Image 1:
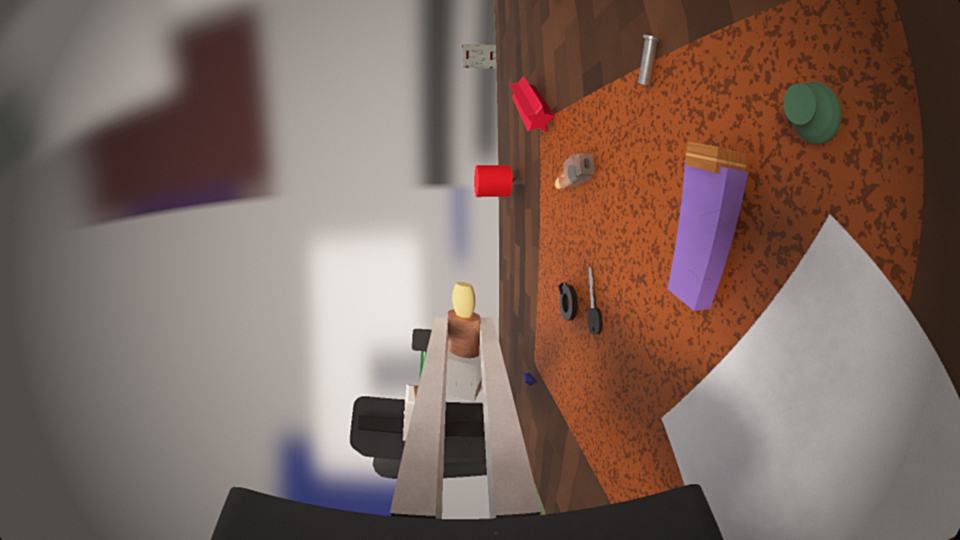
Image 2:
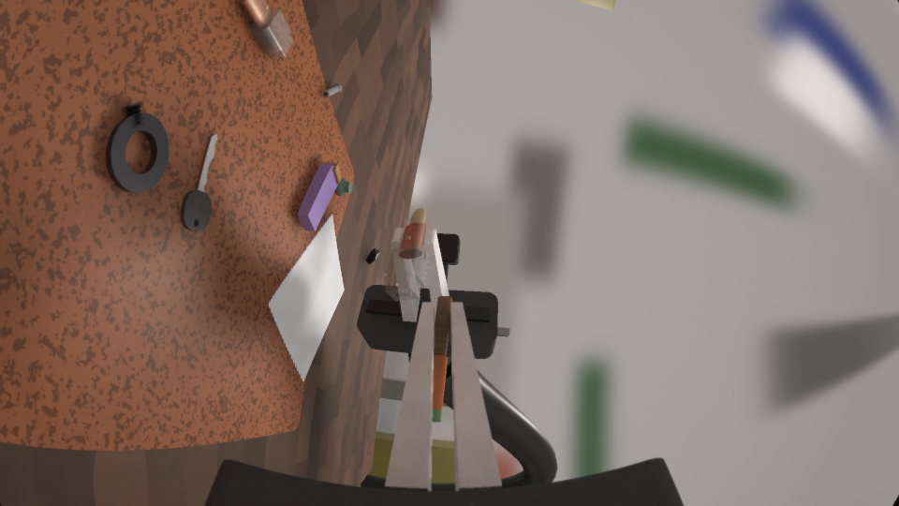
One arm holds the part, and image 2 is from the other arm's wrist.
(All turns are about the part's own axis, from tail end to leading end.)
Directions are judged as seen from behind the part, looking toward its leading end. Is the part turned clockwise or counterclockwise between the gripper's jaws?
Clockwise
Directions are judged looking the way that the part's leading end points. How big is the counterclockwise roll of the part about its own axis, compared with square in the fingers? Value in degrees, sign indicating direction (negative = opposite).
-20
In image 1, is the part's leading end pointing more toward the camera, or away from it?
Away
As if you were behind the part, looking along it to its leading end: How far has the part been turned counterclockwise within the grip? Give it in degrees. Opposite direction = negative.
-20
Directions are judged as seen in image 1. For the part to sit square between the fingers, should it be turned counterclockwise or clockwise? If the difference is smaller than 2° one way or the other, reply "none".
Counterclockwise
